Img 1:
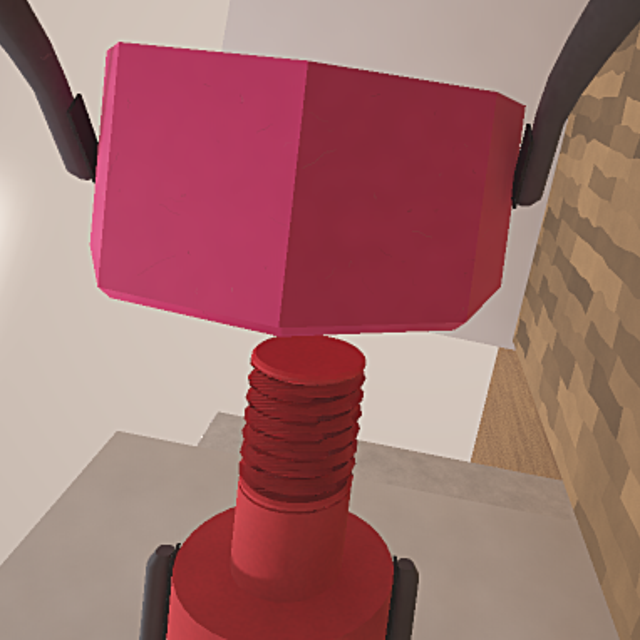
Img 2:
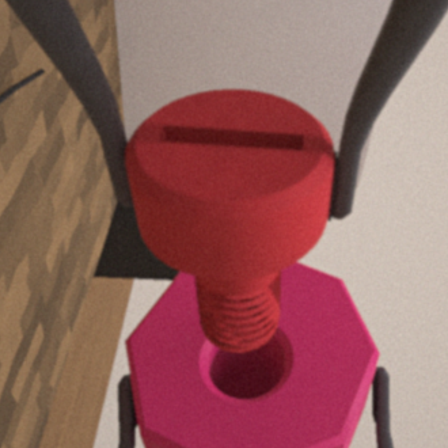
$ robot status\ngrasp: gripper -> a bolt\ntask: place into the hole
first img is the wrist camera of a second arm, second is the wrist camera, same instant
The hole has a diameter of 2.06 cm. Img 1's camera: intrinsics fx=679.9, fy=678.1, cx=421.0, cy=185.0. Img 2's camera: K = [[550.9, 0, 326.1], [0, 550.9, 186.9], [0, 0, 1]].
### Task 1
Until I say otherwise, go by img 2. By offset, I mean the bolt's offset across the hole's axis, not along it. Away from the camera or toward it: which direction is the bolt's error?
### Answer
Away from the camera.
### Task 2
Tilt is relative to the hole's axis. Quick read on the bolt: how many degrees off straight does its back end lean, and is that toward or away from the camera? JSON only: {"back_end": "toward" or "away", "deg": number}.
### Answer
{"back_end": "away", "deg": 3}
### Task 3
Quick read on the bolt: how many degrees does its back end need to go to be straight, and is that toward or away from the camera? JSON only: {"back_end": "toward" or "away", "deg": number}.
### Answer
{"back_end": "toward", "deg": 3}
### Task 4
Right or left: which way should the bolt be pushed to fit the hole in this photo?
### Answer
It should be pushed to the right.
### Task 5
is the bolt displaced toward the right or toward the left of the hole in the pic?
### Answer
toward the left
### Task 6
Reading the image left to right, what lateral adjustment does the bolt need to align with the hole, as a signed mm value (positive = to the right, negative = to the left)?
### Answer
+1.2 mm
